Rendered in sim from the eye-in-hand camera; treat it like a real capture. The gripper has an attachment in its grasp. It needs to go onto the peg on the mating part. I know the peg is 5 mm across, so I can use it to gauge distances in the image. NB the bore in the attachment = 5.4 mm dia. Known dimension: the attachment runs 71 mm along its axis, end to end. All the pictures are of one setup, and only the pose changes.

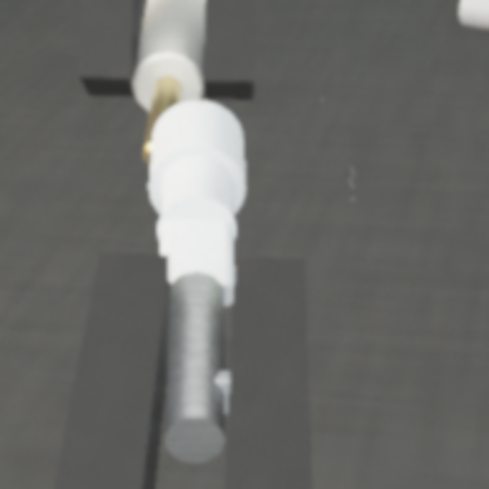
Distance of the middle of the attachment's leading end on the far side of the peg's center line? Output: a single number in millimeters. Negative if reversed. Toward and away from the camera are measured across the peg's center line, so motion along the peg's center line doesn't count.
-4.7
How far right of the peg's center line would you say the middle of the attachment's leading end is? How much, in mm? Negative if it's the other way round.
+5.7
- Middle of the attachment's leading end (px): (197, 140)

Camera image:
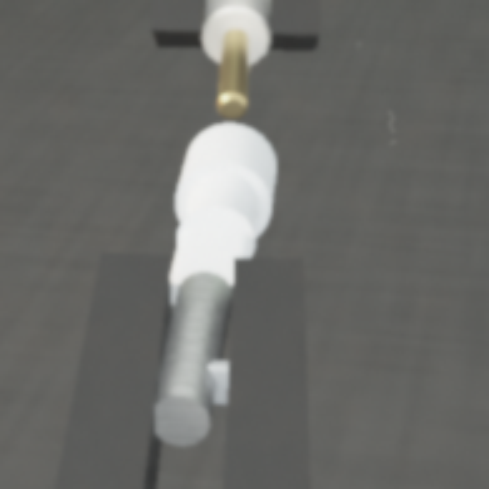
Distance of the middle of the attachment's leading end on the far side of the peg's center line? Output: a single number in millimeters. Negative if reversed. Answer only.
+1.2
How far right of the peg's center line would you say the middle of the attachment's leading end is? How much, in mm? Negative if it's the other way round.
+0.4
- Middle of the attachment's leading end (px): (231, 165)

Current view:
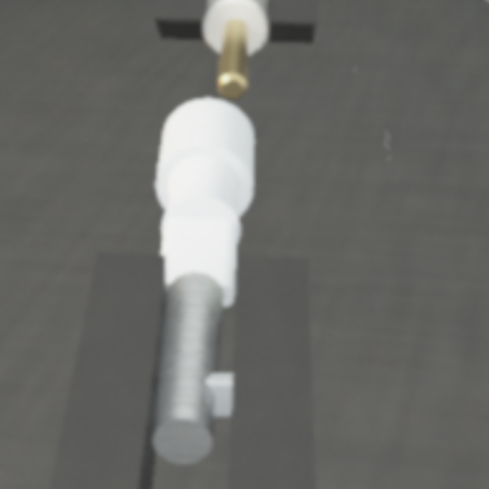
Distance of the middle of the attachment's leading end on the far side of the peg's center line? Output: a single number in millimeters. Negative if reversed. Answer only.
-3.9
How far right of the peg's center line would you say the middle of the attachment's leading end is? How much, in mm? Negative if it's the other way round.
-3.2
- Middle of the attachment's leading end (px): (208, 138)

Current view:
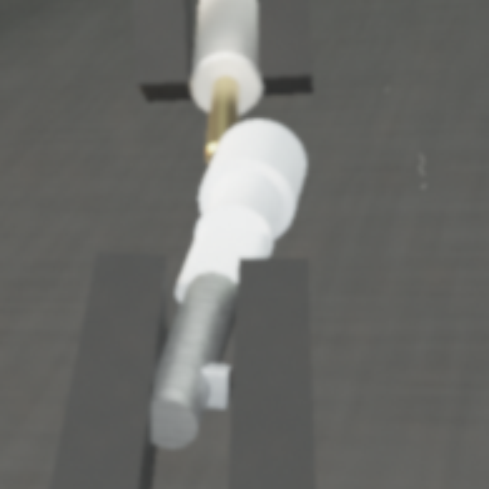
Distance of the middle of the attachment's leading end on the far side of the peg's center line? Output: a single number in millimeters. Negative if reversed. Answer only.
-0.4
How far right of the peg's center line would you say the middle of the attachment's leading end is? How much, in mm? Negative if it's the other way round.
+6.3
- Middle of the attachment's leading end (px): (261, 161)

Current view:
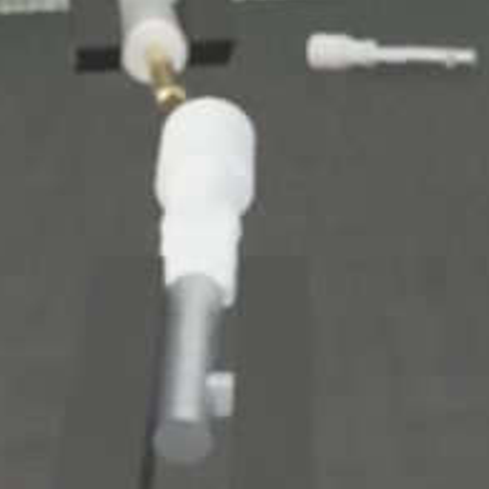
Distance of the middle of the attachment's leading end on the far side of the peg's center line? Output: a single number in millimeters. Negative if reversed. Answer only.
-2.0
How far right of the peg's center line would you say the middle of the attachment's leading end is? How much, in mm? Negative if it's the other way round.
+3.5
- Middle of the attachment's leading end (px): (208, 138)
